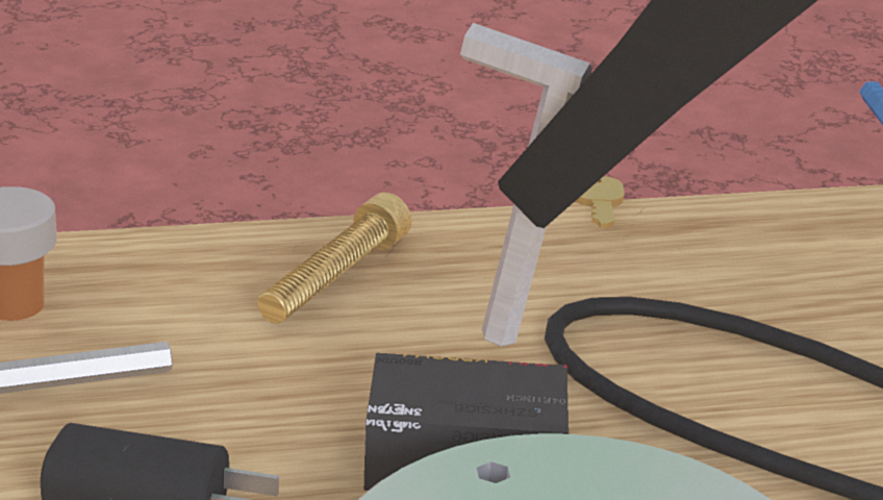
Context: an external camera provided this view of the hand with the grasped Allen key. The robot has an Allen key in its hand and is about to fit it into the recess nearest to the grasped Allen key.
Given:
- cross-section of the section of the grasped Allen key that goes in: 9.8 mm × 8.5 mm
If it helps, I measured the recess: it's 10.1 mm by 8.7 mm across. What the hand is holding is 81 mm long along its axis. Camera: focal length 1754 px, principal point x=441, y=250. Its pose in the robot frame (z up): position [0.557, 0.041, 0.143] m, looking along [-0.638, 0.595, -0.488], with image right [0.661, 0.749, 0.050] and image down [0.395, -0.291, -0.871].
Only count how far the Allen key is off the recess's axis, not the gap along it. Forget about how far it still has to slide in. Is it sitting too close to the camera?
No
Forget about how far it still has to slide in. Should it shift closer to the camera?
Yes
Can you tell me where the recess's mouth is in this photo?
x=493, y=472
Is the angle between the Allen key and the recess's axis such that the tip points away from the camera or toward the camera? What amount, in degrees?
Toward, 3°
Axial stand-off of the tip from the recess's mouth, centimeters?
4.1 cm
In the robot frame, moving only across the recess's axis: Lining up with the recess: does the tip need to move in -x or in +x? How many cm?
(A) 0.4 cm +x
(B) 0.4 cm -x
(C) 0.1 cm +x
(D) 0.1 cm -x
A
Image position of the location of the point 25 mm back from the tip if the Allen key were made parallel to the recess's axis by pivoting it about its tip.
x=504, y=255
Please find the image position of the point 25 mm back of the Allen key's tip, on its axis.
x=519, y=255
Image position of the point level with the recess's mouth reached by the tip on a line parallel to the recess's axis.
x=488, y=463
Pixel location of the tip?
x=498, y=337
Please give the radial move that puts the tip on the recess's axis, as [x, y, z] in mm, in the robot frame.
[3.8, -1.6, 0.0]
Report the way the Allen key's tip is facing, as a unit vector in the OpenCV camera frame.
[-0.21, 0.87, 0.44]
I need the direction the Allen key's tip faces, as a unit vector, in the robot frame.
[-0.07, -0.15, -0.99]
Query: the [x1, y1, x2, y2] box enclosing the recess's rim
[476, 462, 510, 482]
